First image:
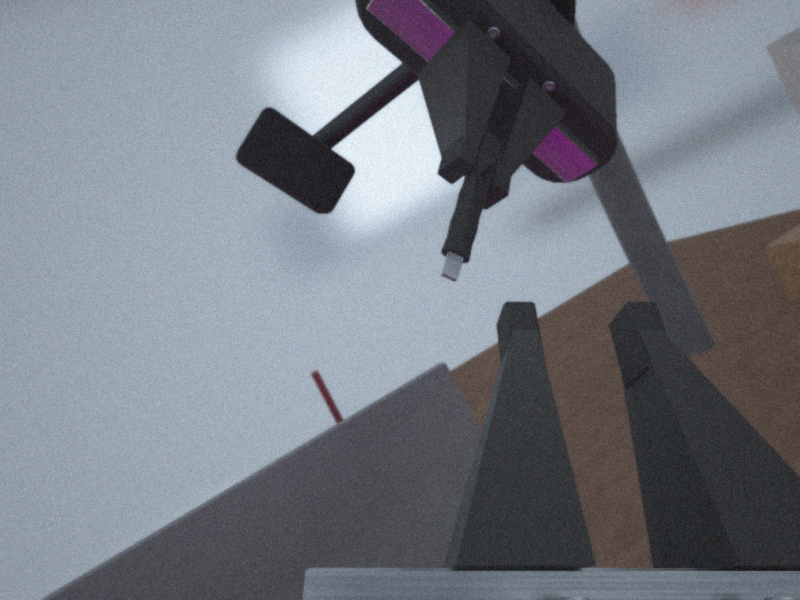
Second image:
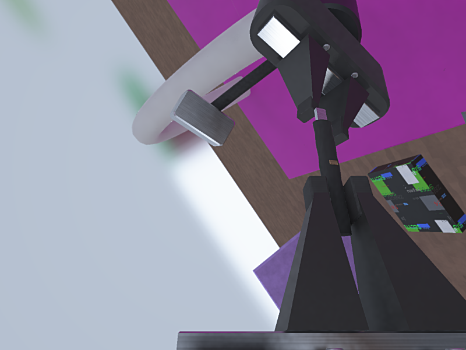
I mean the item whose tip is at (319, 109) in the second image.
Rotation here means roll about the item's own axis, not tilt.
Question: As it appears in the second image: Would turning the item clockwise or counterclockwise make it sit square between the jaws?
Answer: counterclockwise
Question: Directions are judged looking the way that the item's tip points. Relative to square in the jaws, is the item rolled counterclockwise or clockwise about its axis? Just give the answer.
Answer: clockwise
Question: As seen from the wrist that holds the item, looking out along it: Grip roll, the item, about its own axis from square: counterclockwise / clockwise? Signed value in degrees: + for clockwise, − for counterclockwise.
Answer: 17
